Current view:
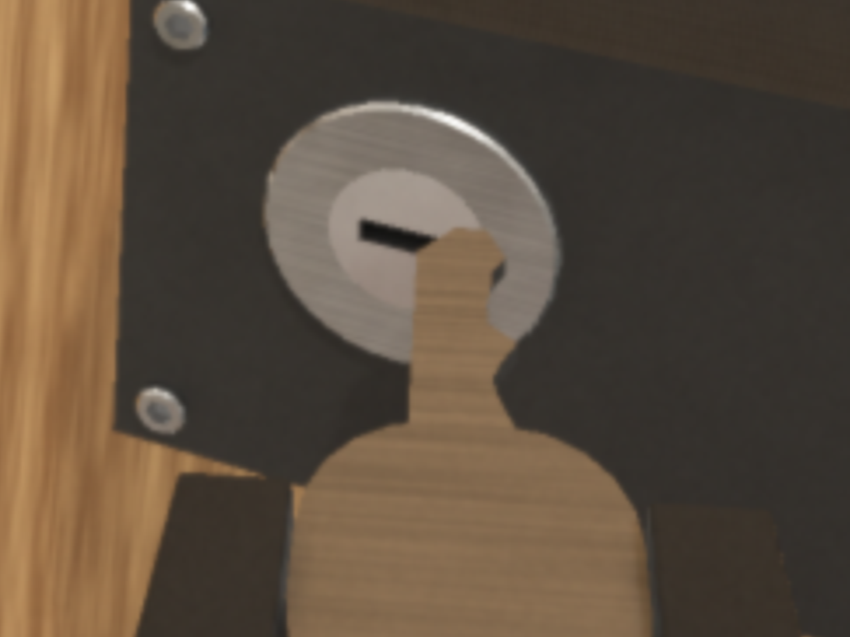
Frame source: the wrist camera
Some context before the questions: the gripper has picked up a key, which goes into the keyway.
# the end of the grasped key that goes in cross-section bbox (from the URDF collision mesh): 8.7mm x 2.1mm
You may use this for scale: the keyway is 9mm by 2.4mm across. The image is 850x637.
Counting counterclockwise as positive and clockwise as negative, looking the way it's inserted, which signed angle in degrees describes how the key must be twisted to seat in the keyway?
-5°
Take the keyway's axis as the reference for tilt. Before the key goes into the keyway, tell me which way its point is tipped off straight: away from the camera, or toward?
Toward
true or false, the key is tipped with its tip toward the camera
true
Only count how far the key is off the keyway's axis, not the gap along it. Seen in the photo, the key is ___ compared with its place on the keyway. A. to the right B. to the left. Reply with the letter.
A
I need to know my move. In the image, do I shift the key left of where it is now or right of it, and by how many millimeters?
Left of it, 5.0 mm
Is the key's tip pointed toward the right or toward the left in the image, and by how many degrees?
Toward the left, 13°
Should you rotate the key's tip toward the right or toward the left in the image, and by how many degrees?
Toward the right, 13°
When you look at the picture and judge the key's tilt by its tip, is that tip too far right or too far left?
The tip is too far left.
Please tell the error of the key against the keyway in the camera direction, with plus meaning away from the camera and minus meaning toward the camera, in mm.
-10.5 mm
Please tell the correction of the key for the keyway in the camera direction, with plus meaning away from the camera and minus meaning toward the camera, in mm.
+10.5 mm
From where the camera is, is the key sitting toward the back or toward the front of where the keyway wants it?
front
